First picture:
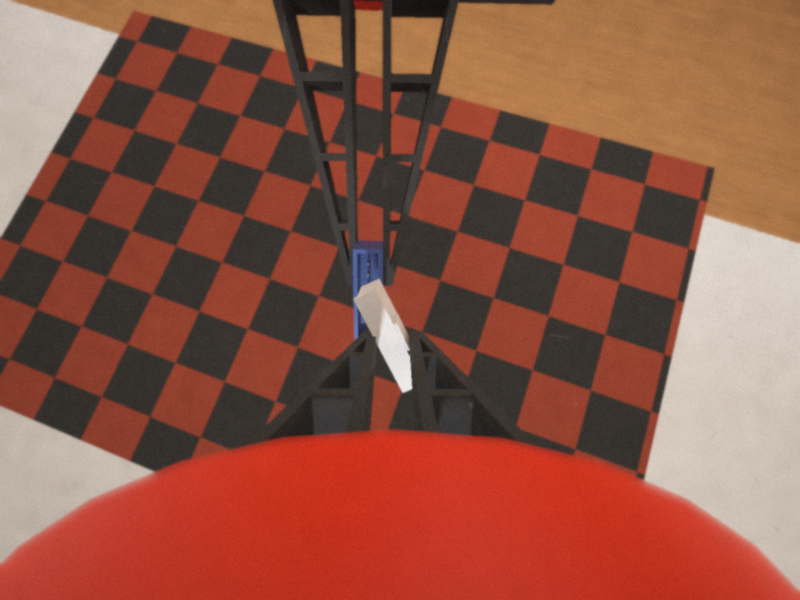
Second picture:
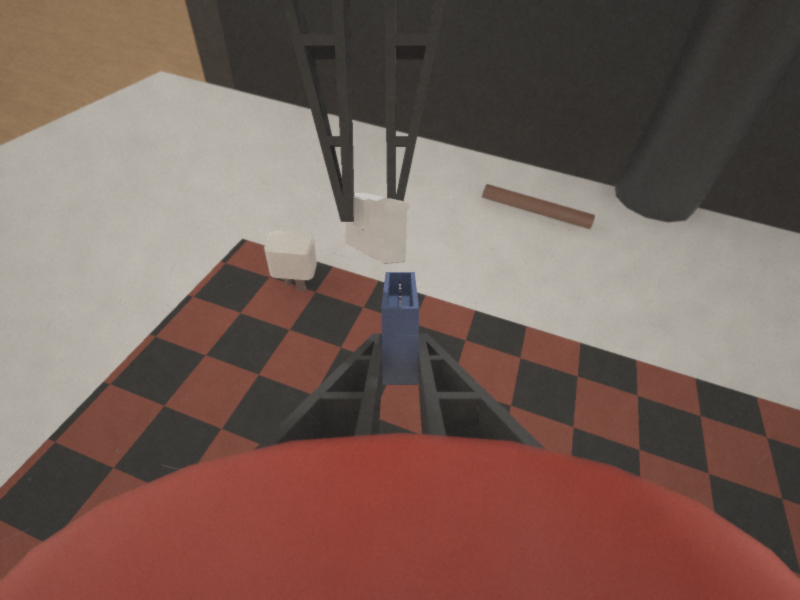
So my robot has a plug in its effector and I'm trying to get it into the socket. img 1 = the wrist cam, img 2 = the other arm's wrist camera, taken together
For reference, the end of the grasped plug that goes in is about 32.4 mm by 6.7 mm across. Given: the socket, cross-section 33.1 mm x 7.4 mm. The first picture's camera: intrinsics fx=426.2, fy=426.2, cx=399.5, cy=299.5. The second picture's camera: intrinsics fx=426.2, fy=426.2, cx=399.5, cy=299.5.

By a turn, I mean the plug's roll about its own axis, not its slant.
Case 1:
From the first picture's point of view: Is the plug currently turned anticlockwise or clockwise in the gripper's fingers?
Anticlockwise
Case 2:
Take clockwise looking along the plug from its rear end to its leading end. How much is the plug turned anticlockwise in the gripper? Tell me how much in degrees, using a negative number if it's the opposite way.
26
